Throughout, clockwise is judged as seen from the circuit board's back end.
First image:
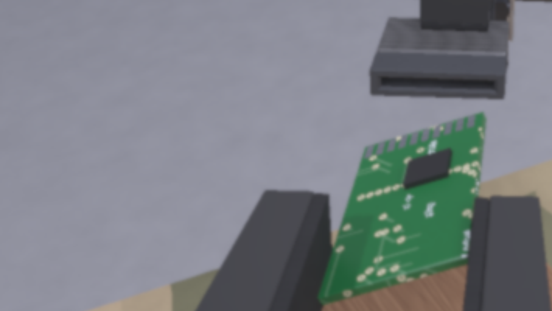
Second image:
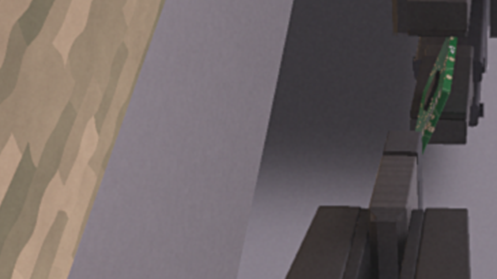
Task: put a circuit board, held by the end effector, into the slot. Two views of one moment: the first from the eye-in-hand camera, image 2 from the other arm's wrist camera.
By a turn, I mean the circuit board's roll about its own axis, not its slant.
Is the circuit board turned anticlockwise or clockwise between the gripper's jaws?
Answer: Anticlockwise
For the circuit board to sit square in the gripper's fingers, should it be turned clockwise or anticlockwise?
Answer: Clockwise
